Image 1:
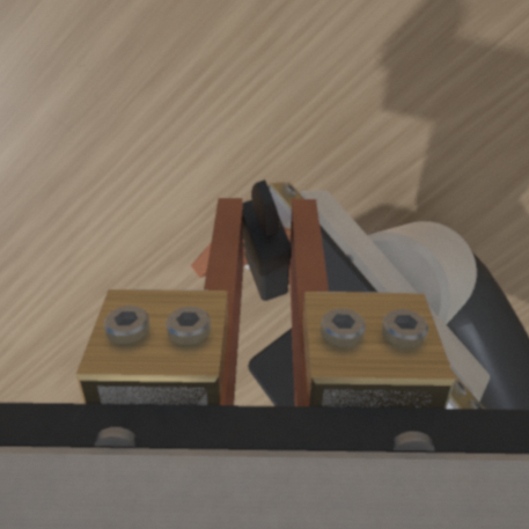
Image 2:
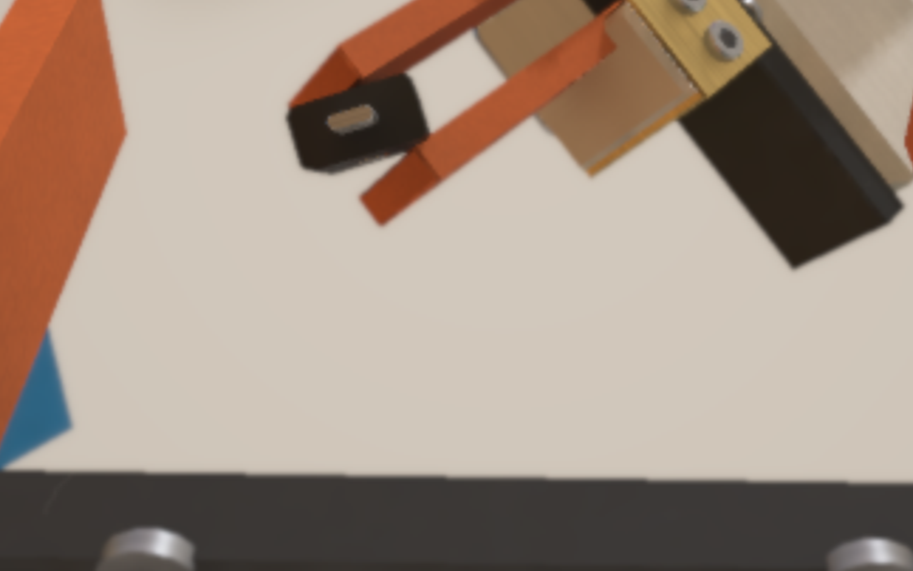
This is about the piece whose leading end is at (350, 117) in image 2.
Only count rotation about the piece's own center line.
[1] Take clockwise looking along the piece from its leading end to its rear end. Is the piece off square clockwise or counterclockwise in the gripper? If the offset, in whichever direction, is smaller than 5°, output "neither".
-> clockwise
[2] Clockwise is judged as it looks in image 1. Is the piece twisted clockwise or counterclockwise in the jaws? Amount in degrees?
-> 20° counterclockwise
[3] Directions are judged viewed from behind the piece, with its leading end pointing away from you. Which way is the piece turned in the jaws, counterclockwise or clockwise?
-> counterclockwise
